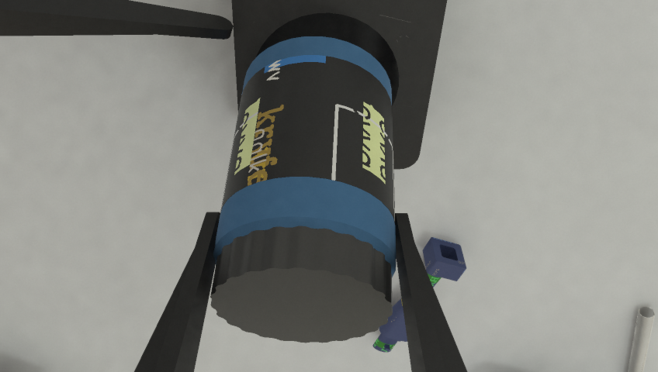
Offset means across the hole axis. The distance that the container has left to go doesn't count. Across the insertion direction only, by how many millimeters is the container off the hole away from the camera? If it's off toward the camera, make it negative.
-1.2 mm
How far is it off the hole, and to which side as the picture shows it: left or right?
2.8 mm to the left
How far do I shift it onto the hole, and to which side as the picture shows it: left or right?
2.8 mm to the right
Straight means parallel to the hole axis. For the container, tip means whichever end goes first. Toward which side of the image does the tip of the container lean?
Right
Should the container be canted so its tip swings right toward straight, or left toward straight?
Left
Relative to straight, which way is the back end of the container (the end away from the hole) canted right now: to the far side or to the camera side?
Far side
